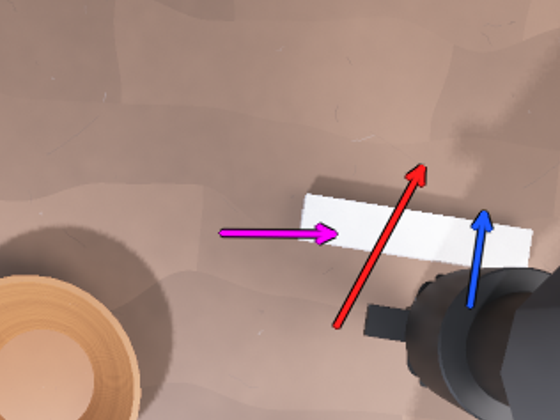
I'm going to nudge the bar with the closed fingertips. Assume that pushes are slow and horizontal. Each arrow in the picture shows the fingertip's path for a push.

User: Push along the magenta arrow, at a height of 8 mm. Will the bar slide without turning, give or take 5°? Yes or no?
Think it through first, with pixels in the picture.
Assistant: The push goes from [222, 232] to [333, 234].
In the picture, it goes mostly right.
The center of mass is at [413, 234].
The push's line passes through the center of mass.
Pushing right, through the center of mass, slides it with almost no turn.
Answer: Yes
